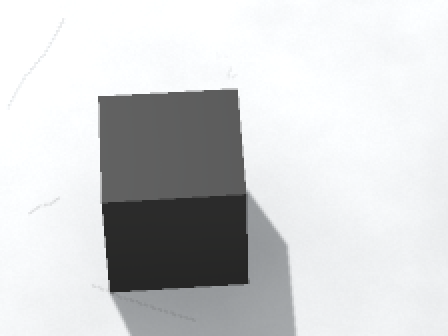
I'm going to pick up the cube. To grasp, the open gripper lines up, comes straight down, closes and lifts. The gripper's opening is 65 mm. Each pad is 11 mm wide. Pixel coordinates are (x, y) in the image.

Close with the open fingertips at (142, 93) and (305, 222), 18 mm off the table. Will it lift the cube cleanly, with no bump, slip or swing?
No
